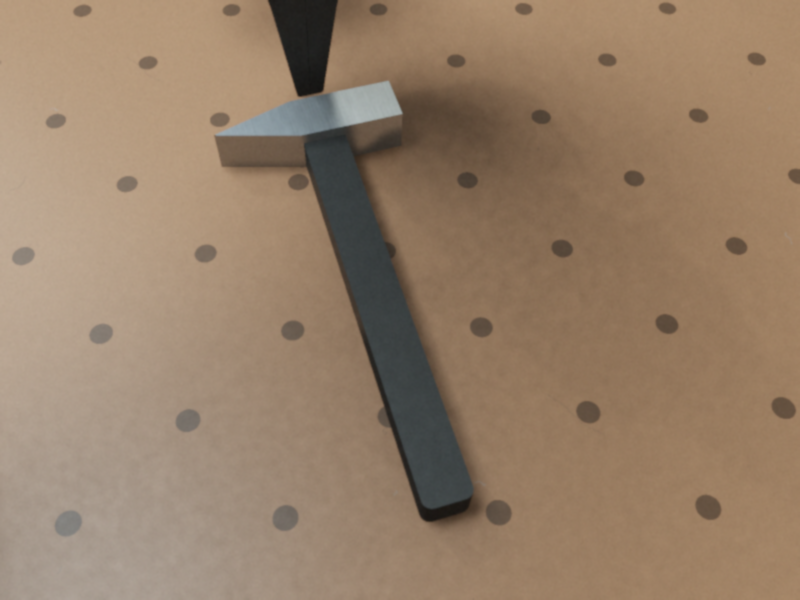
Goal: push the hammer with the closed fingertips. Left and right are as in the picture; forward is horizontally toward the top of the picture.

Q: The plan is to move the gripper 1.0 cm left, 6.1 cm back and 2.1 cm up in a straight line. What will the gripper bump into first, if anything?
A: The hammer
